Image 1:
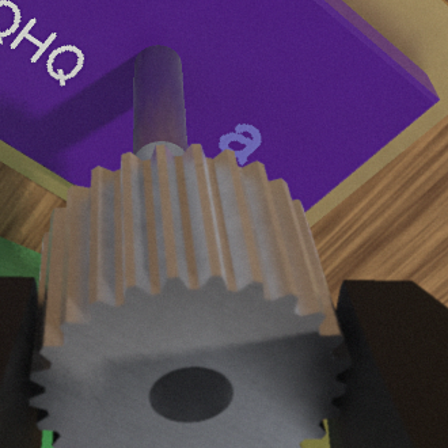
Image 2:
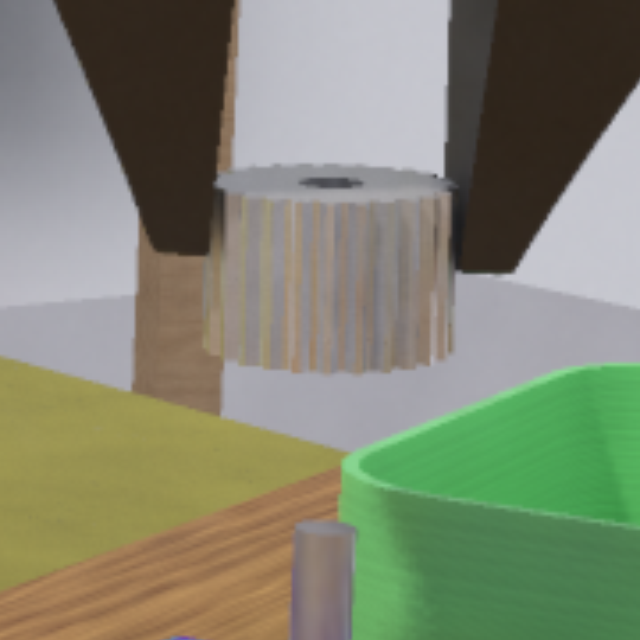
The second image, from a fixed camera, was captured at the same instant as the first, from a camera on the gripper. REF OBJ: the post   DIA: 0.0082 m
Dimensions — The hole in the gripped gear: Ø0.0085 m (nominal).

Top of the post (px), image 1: (161, 164)
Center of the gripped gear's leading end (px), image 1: (176, 256)
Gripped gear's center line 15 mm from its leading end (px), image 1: (186, 348)
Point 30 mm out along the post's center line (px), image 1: (165, 313)
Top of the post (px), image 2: (325, 527)
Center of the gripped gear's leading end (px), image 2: (328, 347)
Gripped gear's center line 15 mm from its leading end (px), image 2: (330, 232)
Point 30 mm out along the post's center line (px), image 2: (337, 301)
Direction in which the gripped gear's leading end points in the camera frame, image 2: [-0.02, 0.97, 0.24]
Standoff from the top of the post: 2.48 cm
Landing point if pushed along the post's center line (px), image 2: (318, 535)
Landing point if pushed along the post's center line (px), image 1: (171, 139)
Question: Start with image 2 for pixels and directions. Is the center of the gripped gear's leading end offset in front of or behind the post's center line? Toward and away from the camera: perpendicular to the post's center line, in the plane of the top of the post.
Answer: In front
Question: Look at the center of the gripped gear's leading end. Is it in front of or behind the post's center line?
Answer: In front
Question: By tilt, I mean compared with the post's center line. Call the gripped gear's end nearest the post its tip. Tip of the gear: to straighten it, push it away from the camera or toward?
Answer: Toward
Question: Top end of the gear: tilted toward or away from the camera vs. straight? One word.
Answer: toward
